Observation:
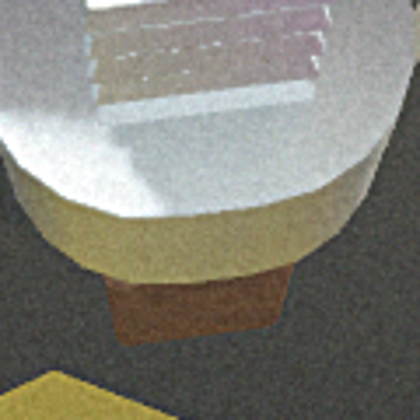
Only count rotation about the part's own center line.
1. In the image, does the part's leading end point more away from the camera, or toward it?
Away

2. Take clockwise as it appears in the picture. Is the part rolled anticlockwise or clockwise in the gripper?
Anticlockwise
